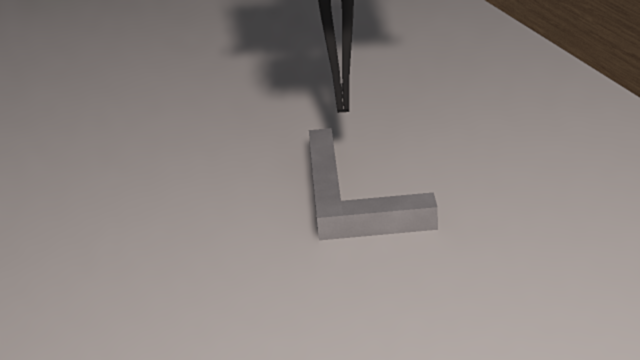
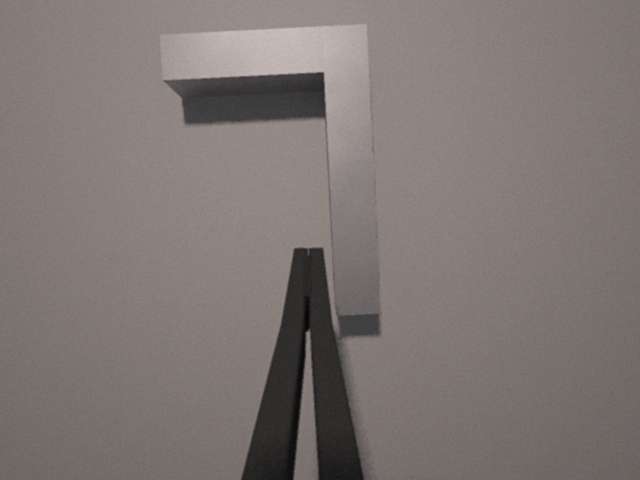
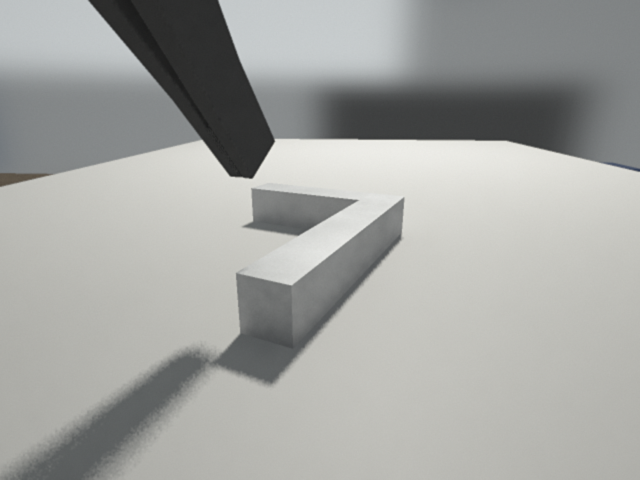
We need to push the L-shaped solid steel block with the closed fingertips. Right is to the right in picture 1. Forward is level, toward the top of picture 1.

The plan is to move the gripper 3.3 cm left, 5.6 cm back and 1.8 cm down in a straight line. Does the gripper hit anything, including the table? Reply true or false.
false
